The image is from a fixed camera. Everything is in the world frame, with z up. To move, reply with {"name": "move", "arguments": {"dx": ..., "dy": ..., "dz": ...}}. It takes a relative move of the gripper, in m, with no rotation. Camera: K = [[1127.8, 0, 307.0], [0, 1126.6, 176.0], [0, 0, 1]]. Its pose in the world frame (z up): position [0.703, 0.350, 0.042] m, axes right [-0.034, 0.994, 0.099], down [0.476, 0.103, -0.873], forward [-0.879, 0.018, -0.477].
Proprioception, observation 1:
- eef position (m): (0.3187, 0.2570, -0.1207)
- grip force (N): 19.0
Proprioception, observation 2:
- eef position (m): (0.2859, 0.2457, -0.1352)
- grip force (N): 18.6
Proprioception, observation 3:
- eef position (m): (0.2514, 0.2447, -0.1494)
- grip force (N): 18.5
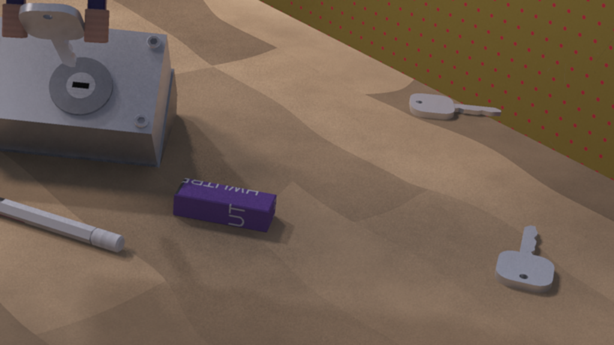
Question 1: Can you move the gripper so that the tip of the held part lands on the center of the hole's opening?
{"name": "move", "arguments": {"dx": -0.0114, "dy": 0.0012, "dz": -0.0154}}
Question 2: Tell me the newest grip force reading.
18.5 N
